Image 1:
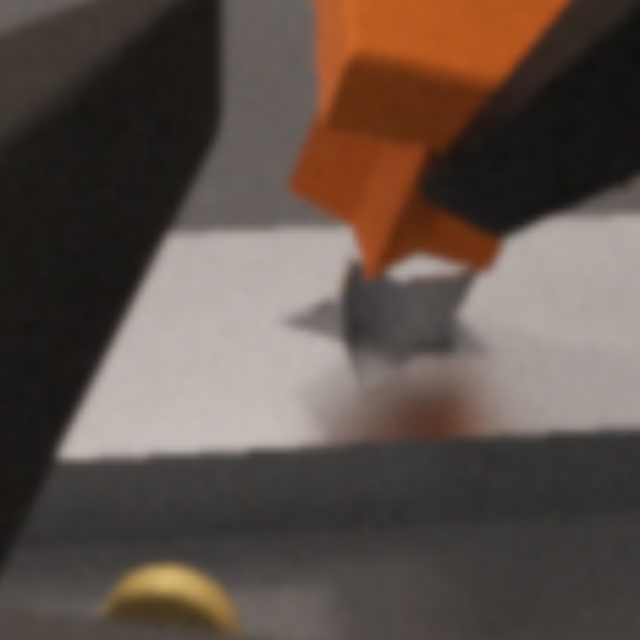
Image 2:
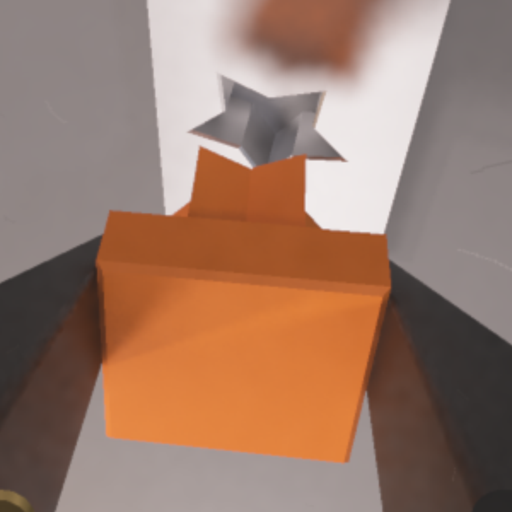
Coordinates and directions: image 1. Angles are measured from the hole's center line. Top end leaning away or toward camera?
toward
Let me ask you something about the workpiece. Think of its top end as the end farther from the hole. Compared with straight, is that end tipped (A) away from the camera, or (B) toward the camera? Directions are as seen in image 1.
B
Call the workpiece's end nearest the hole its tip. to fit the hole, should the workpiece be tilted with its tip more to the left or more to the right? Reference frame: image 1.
right
